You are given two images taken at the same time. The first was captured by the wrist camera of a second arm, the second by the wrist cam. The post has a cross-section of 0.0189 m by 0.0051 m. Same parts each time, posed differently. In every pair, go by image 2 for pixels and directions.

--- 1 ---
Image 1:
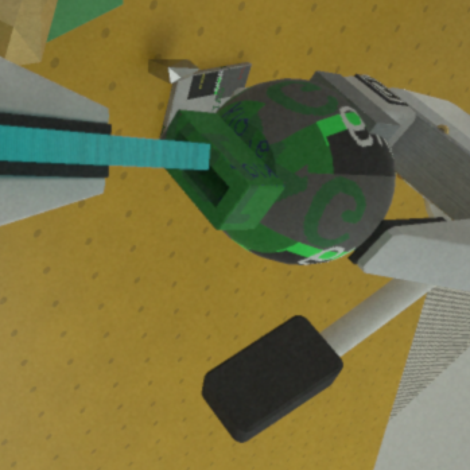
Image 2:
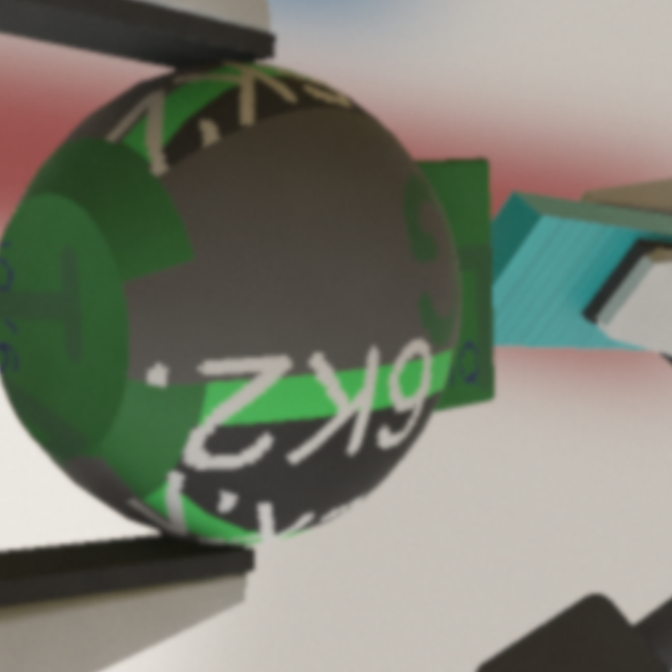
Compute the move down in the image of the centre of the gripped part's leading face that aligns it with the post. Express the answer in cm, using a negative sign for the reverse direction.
-0.16
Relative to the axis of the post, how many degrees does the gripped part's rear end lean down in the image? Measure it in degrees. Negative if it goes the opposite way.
7
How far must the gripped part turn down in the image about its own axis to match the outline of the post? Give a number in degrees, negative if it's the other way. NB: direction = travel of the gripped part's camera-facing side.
37

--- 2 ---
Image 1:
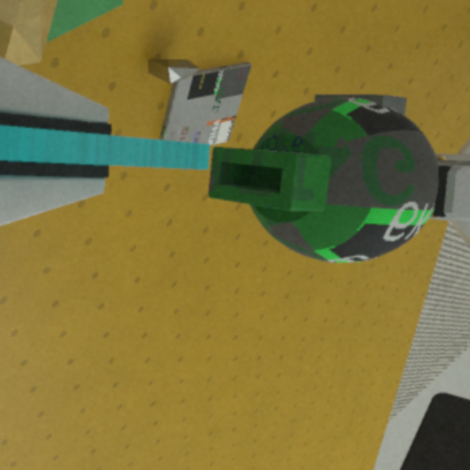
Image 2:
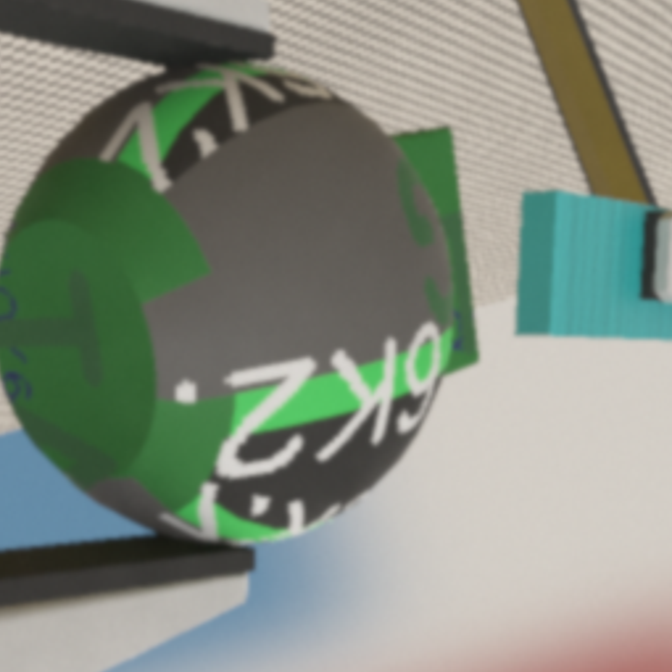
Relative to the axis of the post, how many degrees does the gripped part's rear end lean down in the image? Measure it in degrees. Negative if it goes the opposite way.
13
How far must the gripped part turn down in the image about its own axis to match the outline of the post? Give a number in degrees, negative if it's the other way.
3

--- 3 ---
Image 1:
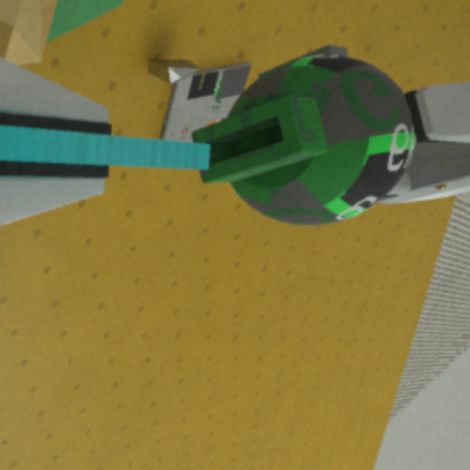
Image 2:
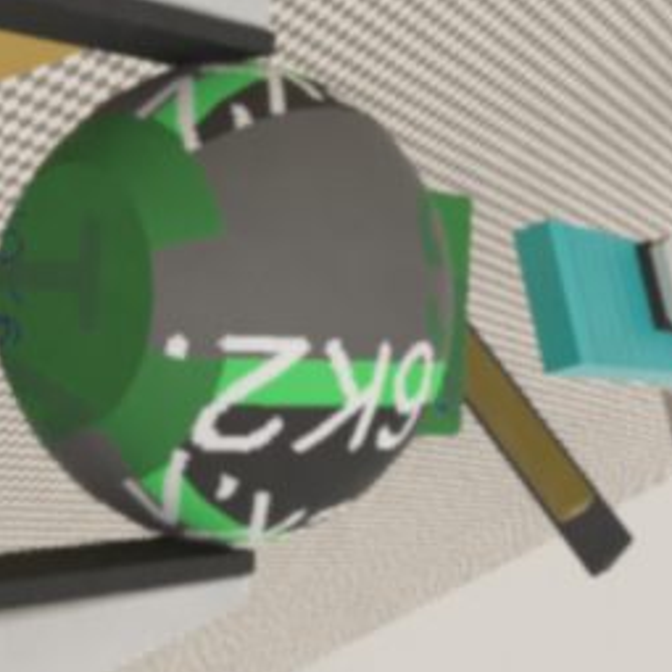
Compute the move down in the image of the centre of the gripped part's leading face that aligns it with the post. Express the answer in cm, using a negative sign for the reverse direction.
-0.42
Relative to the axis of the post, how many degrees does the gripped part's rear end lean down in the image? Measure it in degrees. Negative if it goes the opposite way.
2
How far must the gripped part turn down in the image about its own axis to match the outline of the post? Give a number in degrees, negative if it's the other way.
-18

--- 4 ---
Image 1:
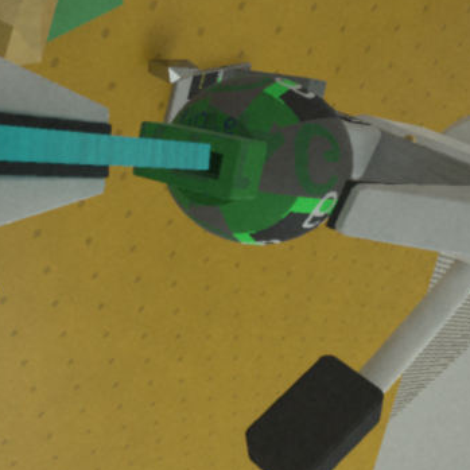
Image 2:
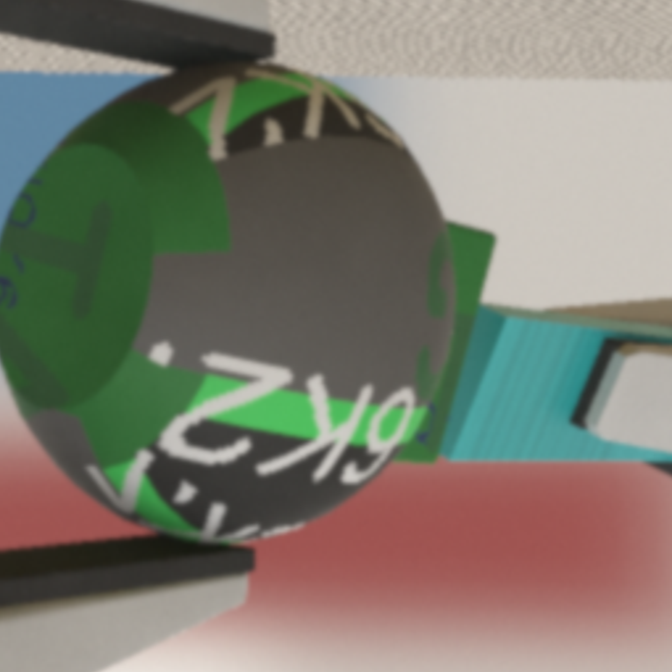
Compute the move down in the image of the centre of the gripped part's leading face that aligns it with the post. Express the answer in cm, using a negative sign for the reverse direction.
0.47
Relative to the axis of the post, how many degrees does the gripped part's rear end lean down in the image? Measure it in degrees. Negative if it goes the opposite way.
-2
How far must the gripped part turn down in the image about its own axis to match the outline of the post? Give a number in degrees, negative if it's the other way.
9

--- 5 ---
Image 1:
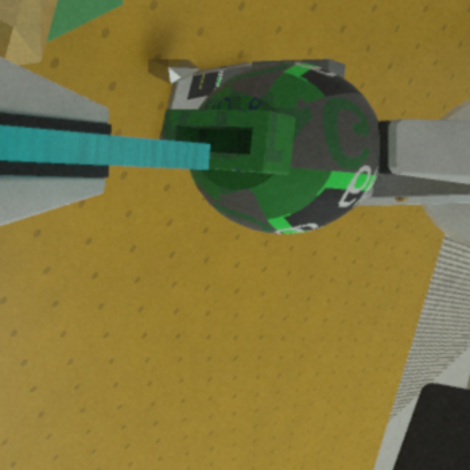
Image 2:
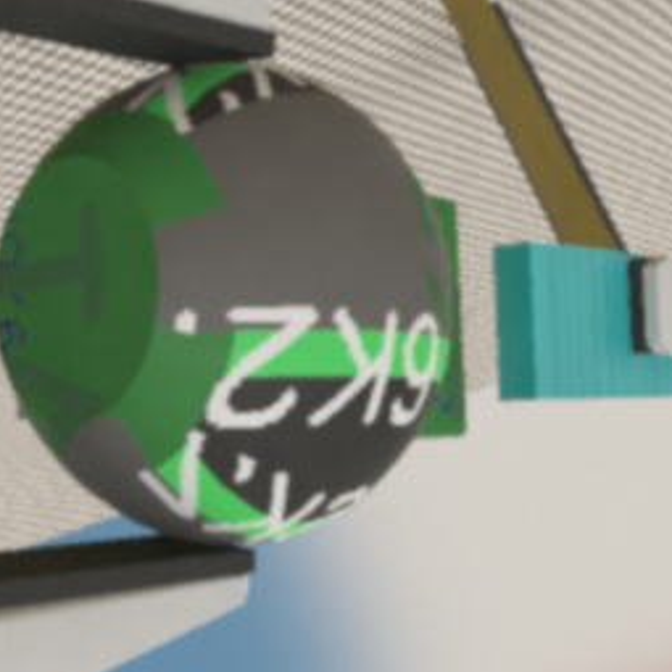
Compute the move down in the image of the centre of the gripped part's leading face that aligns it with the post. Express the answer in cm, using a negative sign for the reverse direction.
-0.06
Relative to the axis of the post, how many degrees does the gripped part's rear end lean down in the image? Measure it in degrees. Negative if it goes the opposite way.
-2
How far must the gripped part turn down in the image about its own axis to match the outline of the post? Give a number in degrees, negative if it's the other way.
1
